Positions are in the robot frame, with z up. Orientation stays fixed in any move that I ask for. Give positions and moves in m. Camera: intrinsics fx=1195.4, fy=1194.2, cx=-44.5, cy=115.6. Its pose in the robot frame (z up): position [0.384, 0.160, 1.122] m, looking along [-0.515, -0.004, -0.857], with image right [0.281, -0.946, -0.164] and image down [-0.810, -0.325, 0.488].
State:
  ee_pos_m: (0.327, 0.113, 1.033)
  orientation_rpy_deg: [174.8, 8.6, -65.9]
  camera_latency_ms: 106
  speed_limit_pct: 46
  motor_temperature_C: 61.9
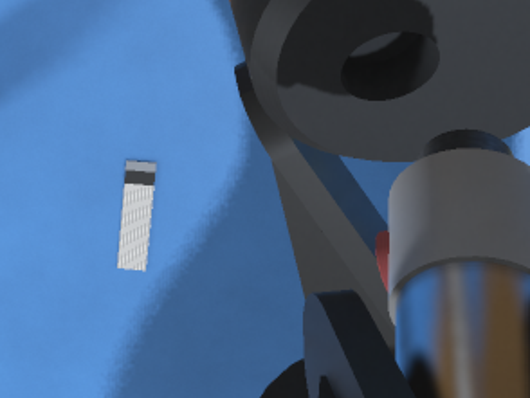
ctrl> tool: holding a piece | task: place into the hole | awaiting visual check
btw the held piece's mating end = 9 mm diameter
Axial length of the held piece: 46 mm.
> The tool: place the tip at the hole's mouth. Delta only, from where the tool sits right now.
(0.003, 0.008, -0.010)
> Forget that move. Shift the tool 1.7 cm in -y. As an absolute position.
(0.327, 0.096, 1.033)
